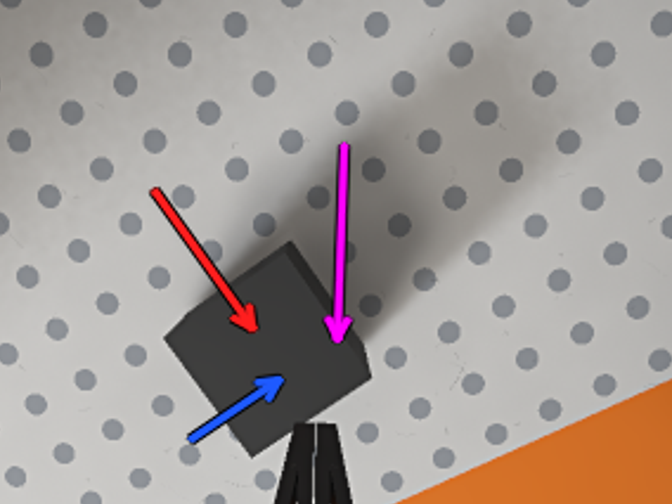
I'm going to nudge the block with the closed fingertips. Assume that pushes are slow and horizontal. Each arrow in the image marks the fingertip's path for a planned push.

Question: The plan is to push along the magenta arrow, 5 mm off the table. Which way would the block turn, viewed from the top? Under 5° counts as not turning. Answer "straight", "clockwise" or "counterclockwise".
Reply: clockwise
